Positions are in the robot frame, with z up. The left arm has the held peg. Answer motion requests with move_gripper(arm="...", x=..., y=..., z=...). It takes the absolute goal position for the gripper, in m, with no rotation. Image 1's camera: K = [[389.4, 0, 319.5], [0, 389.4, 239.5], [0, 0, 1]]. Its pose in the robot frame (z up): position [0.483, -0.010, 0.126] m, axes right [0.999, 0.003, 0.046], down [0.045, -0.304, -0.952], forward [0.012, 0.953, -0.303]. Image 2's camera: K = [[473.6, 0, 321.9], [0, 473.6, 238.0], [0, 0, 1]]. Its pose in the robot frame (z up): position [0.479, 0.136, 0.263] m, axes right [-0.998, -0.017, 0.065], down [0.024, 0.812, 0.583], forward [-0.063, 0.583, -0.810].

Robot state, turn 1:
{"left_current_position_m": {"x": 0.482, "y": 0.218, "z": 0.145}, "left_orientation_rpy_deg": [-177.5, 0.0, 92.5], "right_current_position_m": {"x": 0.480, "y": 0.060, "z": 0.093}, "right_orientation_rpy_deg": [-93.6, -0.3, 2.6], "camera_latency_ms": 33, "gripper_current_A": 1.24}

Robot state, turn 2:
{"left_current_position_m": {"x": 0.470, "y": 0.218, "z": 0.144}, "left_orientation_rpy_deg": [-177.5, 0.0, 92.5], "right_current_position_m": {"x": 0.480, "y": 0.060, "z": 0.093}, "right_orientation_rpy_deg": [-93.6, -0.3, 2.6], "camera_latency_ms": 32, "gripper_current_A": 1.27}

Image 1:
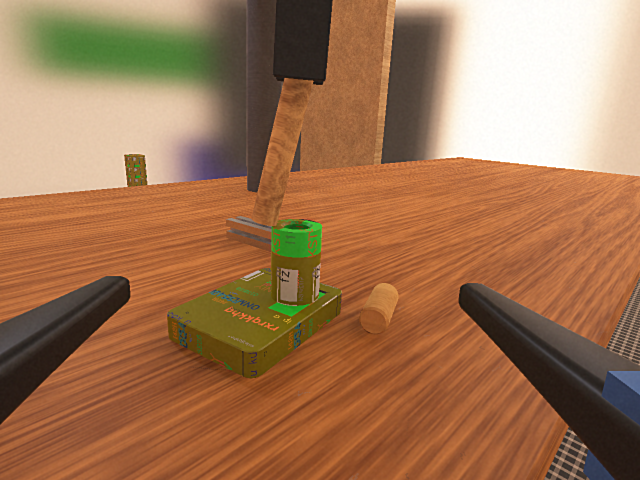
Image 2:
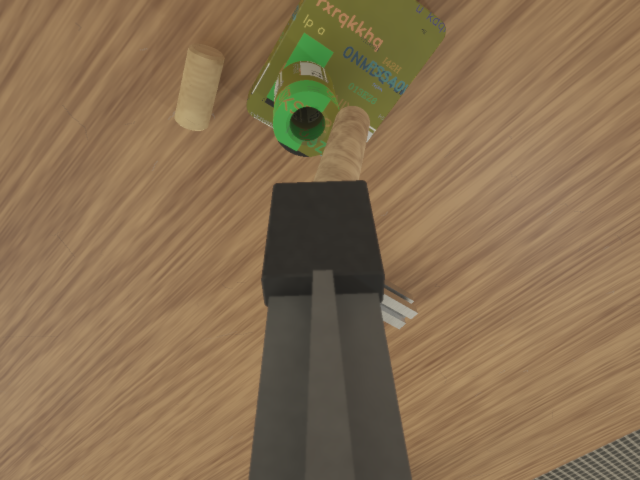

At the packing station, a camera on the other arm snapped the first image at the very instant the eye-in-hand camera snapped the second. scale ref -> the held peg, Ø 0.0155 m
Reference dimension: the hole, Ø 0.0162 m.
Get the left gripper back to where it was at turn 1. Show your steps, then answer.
Now at {"x": 0.470, "y": 0.218, "z": 0.144}
Move by {"x": 0.012, "y": 0.000, "z": 0.001}
x: 0.470 + 0.012 = 0.482
y: 0.218 + 0.000 = 0.218
z: 0.144 + 0.001 = 0.145
=> move_gripper(arm="left", x=0.482, y=0.218, z=0.145)

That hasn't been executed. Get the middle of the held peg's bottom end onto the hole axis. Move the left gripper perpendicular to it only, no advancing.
move_gripper(arm="left", x=0.490, y=0.220, z=0.144)

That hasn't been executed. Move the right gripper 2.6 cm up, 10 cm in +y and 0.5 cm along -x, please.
move_gripper(arm="right", x=0.475, y=0.160, z=0.119)
